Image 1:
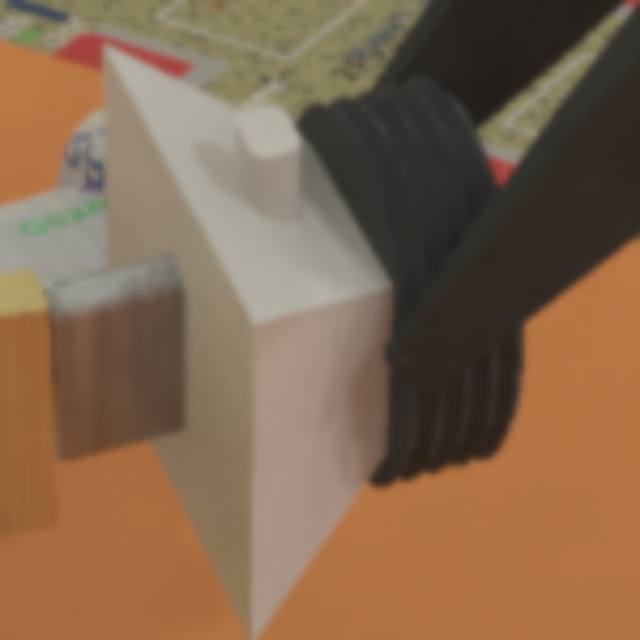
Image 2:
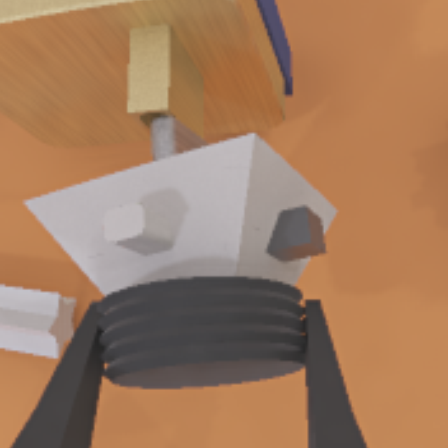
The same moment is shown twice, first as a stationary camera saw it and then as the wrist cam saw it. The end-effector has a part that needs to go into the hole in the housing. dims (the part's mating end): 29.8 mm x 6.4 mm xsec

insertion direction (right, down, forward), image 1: [-0.97, 0.12, -0.19]
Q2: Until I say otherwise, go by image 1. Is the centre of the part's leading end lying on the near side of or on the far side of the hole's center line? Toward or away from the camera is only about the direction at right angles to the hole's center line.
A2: far side
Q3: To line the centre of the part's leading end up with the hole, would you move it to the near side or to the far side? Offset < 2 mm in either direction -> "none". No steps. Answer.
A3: near side
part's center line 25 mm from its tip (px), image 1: (232, 328)
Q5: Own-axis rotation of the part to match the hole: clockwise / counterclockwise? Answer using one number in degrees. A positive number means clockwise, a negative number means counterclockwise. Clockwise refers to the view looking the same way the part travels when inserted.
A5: 12
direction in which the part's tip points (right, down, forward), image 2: [-0.11, -0.97, 0.22]
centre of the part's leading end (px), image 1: (49, 377)
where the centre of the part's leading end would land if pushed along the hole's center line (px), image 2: (186, 132)
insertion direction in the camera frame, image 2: [-0.01, -0.99, 0.14]
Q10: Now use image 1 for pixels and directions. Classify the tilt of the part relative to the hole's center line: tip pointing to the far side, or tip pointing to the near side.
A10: near side
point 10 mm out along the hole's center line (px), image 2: (167, 173)
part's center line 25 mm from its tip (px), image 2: (196, 237)
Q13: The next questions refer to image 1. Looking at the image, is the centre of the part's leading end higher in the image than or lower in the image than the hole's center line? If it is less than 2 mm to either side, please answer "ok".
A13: higher
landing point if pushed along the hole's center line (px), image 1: (39, 378)
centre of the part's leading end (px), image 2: (186, 138)
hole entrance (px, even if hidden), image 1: (46, 398)
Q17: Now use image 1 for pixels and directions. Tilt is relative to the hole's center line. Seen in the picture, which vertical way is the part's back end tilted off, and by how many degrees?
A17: Up, 7°
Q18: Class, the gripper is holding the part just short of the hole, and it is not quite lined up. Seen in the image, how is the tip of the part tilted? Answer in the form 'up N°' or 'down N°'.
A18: down 7°
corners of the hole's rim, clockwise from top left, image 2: (135, 114), (164, 111), (196, 151), (171, 154)
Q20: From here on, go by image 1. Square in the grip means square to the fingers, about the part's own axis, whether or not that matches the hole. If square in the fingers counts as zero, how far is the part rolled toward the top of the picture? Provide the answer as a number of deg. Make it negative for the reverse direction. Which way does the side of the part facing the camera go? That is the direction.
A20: -21
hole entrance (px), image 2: (168, 134)
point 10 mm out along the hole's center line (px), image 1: (123, 387)
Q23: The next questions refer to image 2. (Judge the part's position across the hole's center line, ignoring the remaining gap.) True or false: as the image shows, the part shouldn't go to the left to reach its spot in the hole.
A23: False
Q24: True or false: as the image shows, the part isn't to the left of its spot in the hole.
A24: True
